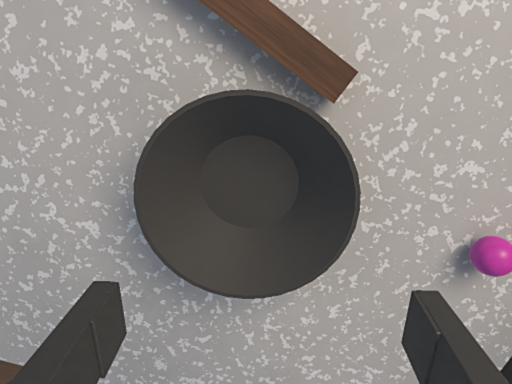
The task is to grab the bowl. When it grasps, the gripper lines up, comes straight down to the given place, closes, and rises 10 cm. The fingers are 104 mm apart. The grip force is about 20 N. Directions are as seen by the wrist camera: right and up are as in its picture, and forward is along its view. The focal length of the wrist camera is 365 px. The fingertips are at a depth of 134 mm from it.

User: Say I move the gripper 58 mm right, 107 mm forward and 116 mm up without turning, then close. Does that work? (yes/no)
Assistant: no

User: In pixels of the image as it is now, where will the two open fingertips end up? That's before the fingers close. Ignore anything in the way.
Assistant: [269, 82] and [427, 85]

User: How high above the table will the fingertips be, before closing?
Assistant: 26 mm

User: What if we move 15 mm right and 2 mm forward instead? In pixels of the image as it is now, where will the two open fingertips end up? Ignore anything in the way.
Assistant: [163, 306] and [443, 315]

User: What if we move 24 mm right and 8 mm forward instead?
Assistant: [190, 301] and [458, 309]

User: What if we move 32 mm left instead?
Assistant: [37, 308] and [318, 317]
